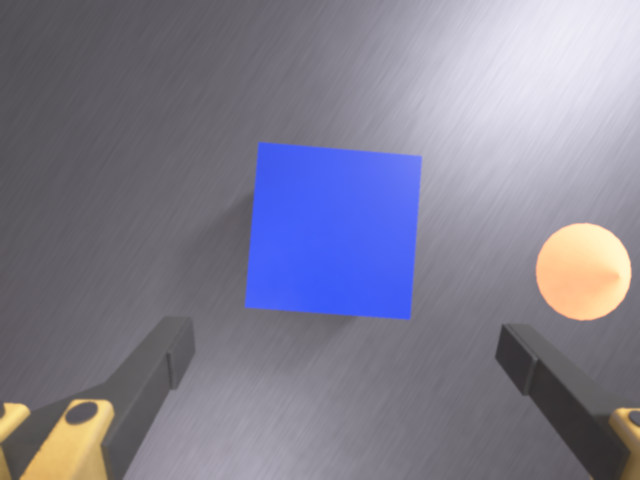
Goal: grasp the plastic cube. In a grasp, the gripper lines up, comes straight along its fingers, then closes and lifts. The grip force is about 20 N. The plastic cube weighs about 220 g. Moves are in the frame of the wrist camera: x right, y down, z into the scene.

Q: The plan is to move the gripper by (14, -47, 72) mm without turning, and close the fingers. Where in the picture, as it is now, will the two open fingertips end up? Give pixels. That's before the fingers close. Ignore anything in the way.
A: (280, 189) and (452, 194)

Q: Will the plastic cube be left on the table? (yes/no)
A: yes

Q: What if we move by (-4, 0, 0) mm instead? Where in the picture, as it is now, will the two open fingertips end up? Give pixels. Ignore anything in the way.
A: (177, 334) and (481, 340)

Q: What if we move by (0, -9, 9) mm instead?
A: (205, 295) and (482, 301)

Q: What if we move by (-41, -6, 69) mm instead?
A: (154, 281) and (332, 285)

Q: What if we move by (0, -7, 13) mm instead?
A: (209, 300) and (476, 306)

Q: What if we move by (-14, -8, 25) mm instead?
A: (178, 290) and (418, 295)

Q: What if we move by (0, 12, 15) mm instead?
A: (212, 360) and (473, 365)
